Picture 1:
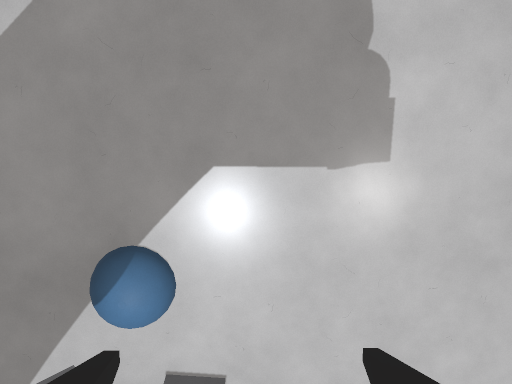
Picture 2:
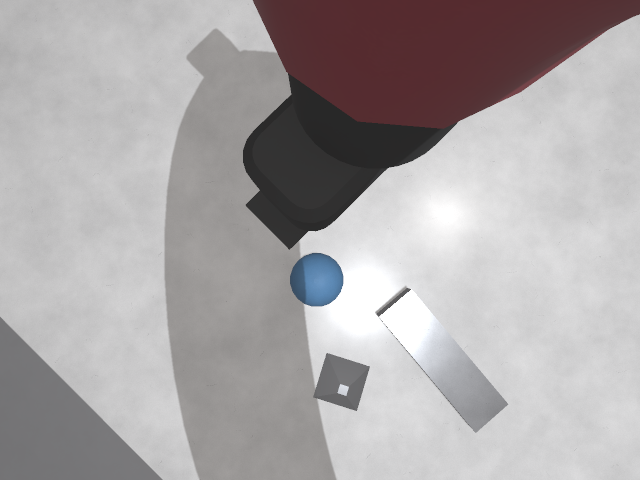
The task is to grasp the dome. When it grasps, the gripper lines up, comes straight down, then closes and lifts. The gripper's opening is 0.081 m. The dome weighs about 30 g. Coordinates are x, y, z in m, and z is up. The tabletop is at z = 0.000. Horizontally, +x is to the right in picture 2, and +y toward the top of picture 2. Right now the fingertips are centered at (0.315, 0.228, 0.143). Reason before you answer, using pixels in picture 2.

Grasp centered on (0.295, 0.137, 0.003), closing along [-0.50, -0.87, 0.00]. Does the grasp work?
Open fingertips: (300, 319) and (337, 253)
Their height above the table: 0.003 m
Way in: clear.
The fingers overlap it by 0.026 m from their tips.
Width at the pads: 0.055 m
Once gripped, the pads press on it about 10° from head-on.
Weight: about 30 g
Center of mass: (316, 280), 0.006 m horizontally from the middle of where it's gripped
The pads can hold that.
Answer: Yes.
